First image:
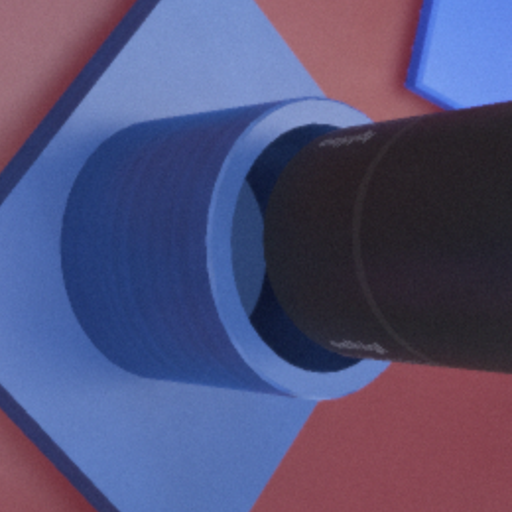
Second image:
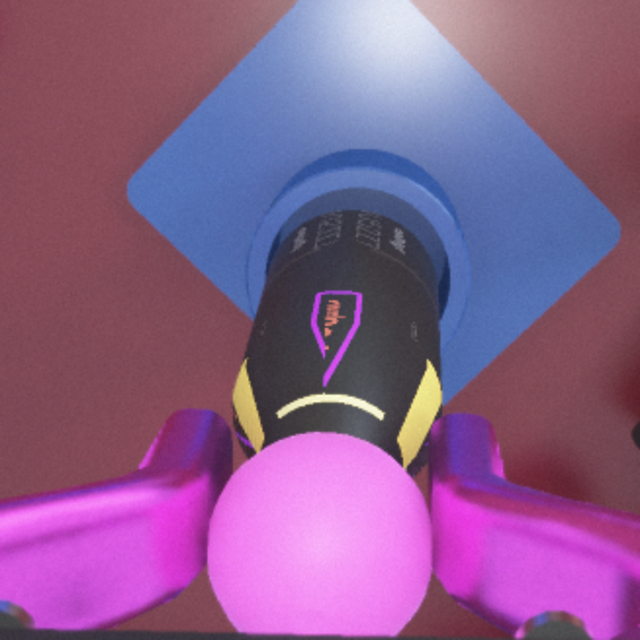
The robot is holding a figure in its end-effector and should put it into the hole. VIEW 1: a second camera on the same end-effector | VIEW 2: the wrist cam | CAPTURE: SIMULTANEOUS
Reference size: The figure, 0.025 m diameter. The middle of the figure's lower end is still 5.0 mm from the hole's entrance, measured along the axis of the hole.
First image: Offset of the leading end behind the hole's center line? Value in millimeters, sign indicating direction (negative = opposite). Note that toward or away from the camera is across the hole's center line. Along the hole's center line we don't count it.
0
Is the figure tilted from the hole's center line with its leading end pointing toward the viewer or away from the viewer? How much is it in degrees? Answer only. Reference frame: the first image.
Away, 11.4 deg
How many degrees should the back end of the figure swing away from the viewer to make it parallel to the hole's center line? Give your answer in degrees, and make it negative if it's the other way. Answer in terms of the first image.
11.4
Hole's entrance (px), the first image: (324, 247)
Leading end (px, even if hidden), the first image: (362, 241)
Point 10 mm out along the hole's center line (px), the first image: (407, 246)
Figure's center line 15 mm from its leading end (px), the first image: (478, 238)
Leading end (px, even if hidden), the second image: (352, 289)
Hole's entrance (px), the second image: (357, 280)
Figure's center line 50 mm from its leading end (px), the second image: (328, 482)
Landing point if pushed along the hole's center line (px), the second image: (354, 281)
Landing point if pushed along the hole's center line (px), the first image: (323, 242)
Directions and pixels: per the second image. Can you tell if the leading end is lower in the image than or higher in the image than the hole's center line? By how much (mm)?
0 mm
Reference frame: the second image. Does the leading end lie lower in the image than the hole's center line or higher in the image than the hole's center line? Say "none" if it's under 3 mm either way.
none
